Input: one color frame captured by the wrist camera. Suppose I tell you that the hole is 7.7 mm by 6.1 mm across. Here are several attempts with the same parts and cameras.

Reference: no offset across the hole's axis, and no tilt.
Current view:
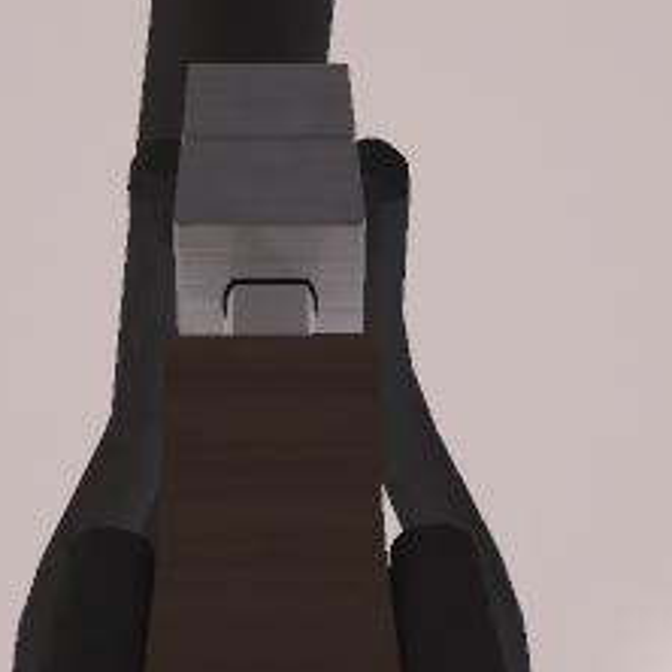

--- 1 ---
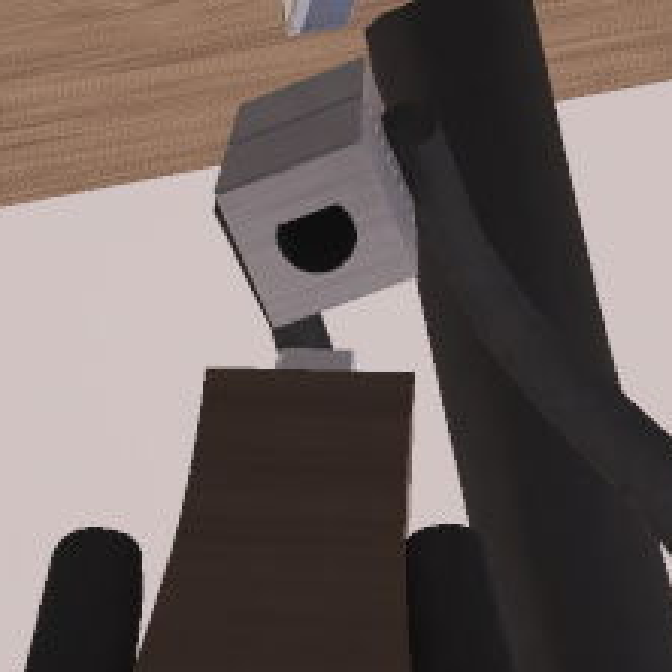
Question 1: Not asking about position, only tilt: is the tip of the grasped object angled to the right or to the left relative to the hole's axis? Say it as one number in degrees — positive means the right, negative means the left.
1
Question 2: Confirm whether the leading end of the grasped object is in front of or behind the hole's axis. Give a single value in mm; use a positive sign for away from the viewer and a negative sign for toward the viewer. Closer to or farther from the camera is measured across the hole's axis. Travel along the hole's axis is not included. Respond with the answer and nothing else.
2.7
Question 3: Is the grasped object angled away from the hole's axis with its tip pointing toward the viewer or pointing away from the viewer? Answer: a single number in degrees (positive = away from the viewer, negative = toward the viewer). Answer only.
2
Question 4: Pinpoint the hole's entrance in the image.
(316, 236)
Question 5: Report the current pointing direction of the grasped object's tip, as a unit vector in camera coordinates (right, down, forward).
[0.04, -0.38, 0.93]

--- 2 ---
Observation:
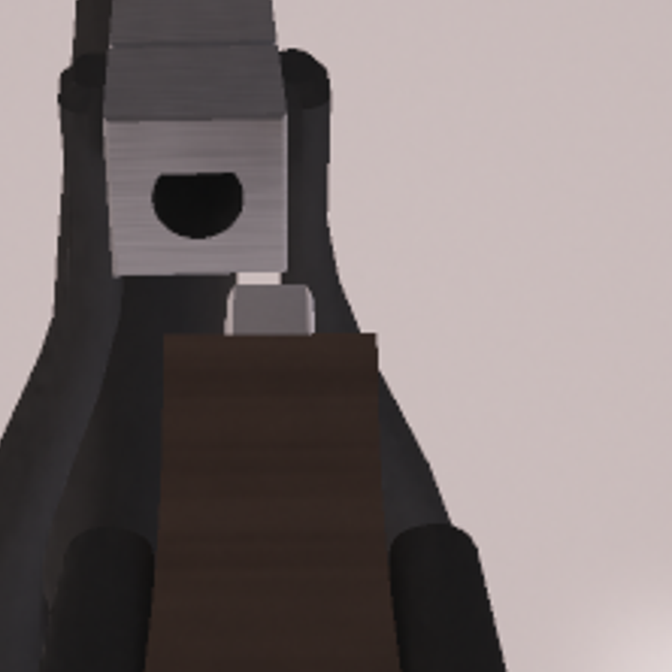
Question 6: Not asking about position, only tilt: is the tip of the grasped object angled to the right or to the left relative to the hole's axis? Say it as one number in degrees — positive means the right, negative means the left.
3
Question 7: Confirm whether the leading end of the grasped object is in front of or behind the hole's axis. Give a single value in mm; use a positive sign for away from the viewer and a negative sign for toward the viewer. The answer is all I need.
4.8
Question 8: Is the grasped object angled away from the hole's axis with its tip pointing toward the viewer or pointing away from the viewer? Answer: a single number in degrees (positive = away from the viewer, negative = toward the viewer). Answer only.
0
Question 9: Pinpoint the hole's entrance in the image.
(197, 198)
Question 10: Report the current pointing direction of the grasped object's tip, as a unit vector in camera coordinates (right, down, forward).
[-0.03, -0.54, 0.84]

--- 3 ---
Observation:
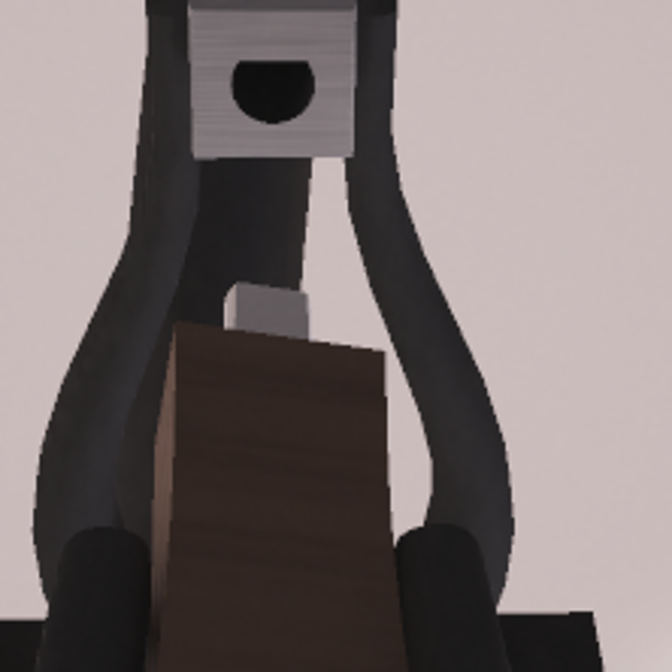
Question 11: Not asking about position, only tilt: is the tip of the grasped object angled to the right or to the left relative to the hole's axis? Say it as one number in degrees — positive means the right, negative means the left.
0
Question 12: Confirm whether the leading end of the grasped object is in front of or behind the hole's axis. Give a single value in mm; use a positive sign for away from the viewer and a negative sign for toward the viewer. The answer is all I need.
8.2
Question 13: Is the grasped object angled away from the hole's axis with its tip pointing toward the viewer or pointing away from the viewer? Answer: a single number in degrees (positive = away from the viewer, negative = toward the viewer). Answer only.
0
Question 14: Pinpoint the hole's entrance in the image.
(272, 84)
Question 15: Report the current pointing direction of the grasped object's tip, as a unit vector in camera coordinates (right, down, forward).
[-0.03, -0.53, 0.85]

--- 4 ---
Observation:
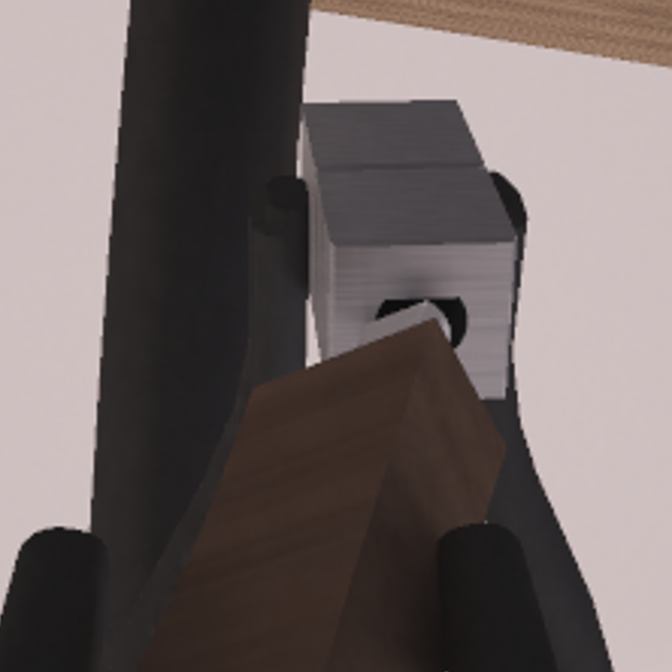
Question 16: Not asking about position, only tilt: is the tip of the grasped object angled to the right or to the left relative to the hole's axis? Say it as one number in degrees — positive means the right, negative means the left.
16
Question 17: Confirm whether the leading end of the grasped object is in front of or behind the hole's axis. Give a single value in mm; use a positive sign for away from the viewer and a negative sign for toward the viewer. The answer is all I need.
-0.5
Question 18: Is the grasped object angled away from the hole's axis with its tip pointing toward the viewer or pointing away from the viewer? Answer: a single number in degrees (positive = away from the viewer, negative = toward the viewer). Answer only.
4
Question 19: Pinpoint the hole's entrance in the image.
(421, 324)
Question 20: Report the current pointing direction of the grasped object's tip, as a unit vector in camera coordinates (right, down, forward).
[0.20, -0.47, 0.86]

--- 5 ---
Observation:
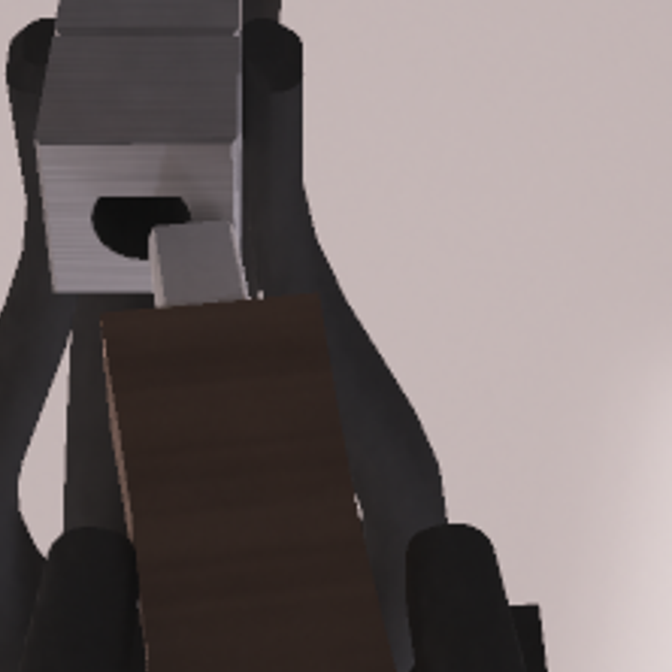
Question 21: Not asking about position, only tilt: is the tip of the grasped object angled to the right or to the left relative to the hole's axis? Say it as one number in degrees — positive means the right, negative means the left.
-8
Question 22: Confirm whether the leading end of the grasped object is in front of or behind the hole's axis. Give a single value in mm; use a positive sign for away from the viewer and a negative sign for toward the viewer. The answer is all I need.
1.2
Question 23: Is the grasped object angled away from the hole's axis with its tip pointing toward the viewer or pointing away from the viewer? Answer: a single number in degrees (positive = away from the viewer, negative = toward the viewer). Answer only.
-1
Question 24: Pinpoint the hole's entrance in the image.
(141, 220)
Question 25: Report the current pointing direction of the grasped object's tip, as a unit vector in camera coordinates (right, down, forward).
[-0.16, -0.68, 0.71]

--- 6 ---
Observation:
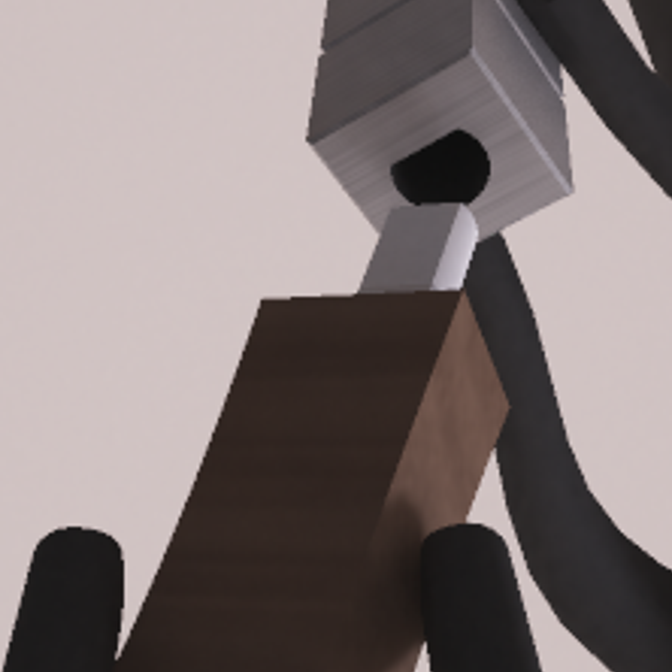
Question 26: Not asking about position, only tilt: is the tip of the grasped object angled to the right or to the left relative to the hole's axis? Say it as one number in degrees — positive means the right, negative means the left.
13
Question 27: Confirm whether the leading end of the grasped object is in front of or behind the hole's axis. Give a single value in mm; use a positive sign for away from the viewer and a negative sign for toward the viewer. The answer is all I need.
2.3
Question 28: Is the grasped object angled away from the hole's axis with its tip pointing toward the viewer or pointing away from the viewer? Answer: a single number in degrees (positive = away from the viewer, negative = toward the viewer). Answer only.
-11
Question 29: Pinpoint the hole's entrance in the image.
(440, 169)
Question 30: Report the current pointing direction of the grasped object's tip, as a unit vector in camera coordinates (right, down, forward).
[0.29, -0.72, 0.63]
